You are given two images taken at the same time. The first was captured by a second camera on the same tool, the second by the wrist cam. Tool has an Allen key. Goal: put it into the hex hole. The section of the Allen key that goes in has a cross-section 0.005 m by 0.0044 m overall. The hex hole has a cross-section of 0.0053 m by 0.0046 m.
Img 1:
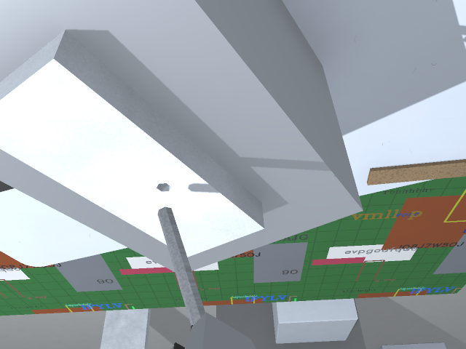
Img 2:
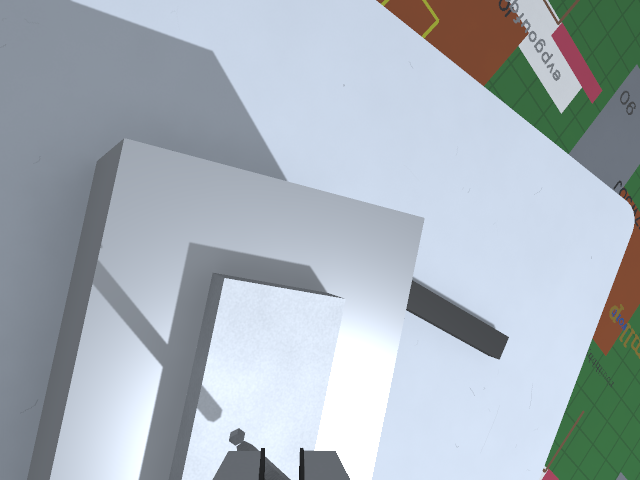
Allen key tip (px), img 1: (164, 210)
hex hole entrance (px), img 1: (163, 187)
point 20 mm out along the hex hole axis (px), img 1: (159, 237)
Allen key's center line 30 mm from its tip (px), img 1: (190, 294)
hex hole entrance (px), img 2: (237, 436)
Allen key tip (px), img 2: (244, 450)
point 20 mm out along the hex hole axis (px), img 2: (259, 466)
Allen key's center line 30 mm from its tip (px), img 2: (262, 469)
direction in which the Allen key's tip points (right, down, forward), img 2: [-0.26, 0.21, 0.94]
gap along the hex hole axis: 10 mm
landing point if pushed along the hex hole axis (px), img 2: (233, 436)
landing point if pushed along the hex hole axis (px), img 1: (166, 186)
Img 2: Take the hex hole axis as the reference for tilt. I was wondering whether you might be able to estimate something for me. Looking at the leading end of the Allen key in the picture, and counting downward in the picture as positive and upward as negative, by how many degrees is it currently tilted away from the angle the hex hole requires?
+16°
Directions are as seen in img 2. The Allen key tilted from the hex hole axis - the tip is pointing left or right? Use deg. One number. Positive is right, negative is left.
9
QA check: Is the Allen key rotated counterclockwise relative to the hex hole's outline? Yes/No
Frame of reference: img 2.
Yes
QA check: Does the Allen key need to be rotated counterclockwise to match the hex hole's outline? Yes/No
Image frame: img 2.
No
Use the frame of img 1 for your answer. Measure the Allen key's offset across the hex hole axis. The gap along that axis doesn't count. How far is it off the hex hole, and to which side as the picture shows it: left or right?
1 mm to the right
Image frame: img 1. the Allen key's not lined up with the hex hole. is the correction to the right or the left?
to the left
